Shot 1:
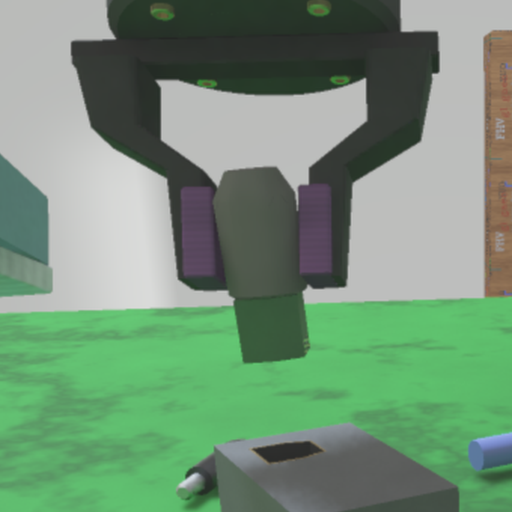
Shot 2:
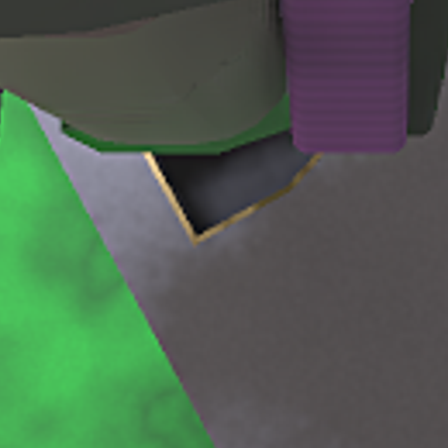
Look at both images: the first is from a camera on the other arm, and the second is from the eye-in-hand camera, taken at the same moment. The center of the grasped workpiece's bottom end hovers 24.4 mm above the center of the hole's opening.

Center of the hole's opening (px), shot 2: (234, 127)
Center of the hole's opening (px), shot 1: (288, 451)
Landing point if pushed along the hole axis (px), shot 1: (286, 449)

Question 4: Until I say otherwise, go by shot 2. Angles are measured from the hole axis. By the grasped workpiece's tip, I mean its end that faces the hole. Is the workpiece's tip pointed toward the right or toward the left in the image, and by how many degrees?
Toward the right, 4°

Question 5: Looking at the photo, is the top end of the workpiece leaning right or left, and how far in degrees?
Left, 4°
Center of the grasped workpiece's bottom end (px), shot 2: (200, 67)

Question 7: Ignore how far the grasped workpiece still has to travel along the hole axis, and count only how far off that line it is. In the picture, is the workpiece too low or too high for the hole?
It's too high in the picture.

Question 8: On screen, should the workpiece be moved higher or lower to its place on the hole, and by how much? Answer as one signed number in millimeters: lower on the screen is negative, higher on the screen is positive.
-1.3 mm
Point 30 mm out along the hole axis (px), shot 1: (279, 333)
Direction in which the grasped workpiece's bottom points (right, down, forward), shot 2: [0.06, 0.15, 0.99]

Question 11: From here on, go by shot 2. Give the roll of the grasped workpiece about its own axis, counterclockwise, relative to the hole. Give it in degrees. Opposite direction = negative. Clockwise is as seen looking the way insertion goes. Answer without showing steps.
-30

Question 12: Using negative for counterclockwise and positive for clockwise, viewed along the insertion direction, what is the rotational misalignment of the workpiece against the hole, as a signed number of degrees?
+30°

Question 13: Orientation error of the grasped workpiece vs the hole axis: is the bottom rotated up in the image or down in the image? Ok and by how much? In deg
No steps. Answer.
1° up

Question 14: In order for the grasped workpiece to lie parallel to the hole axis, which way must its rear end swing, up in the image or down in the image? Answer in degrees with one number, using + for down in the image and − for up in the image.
-1
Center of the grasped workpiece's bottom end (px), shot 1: (278, 355)
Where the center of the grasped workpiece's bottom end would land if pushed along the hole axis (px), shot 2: (224, 113)
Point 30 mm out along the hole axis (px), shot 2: (205, 71)

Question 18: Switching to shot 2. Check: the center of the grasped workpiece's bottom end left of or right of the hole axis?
Left

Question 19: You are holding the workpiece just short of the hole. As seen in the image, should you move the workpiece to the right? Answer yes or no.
Yes
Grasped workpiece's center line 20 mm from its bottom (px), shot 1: (265, 272)

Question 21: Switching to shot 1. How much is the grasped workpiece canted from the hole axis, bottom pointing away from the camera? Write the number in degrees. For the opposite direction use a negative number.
1

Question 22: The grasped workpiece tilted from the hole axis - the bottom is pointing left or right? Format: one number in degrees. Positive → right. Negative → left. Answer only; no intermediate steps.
4

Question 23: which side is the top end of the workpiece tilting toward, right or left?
left
